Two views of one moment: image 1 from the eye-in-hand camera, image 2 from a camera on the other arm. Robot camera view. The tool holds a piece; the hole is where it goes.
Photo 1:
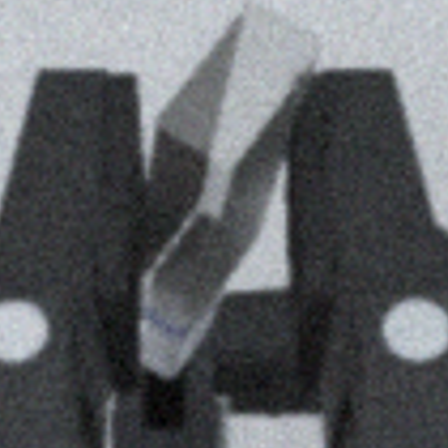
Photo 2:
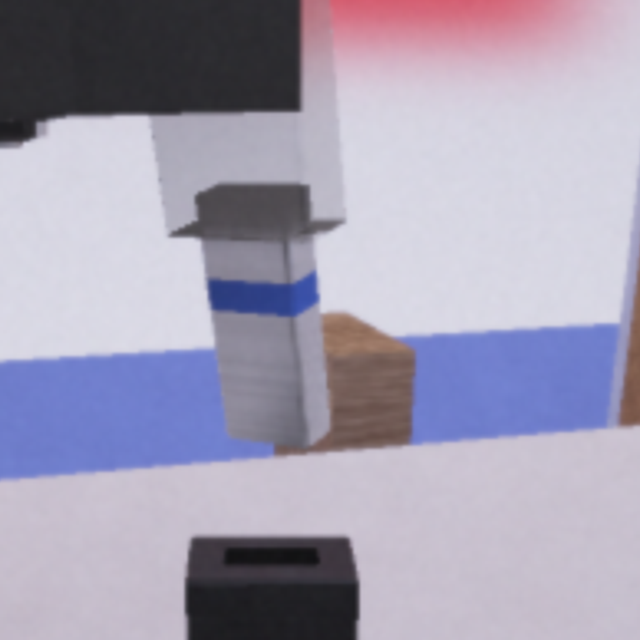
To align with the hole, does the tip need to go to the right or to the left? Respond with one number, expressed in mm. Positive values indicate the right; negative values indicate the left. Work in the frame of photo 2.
-0.7
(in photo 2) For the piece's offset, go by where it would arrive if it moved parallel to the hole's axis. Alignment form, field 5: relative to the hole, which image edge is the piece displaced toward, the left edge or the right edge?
Right edge
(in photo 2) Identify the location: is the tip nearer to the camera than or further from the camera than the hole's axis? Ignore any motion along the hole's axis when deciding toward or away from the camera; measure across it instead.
Nearer
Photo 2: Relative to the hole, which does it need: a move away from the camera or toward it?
away
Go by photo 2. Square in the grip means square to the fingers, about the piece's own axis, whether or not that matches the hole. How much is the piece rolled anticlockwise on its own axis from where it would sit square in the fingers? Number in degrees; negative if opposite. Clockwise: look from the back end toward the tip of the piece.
-32
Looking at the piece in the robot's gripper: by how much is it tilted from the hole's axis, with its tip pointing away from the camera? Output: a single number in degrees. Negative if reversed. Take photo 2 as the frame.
7
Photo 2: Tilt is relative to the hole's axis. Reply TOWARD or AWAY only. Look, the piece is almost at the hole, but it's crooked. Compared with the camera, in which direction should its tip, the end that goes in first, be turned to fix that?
TOWARD
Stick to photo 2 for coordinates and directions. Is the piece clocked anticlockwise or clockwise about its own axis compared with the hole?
Clockwise
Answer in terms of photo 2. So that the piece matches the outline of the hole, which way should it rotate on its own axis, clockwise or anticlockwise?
Anticlockwise
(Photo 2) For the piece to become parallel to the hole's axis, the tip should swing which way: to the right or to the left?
Left
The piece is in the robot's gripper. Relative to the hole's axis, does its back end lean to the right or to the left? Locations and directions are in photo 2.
Left
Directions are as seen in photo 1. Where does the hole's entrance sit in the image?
x=164, y=395
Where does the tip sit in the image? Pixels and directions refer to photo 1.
x=174, y=339
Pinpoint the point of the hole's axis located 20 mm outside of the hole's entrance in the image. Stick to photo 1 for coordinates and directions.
x=158, y=309
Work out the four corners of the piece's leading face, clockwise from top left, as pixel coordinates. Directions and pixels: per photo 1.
x=178, y=299, x=213, y=321, x=170, y=380, x=135, y=358
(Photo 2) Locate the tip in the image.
x=278, y=433
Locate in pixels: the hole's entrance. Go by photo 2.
x=271, y=556
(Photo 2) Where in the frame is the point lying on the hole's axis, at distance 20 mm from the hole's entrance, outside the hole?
x=271, y=343
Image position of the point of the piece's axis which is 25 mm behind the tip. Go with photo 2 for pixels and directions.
x=245, y=137
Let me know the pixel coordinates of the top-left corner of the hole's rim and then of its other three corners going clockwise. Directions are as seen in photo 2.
x=224, y=547, x=317, y=547, x=320, y=565, x=223, y=566
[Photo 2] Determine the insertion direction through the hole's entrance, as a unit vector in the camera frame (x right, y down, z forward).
[0.00, 0.90, 0.43]
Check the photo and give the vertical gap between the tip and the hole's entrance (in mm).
12.4 mm
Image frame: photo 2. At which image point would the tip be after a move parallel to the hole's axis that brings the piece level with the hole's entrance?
x=278, y=562
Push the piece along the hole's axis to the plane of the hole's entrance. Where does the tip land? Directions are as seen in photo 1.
x=177, y=390
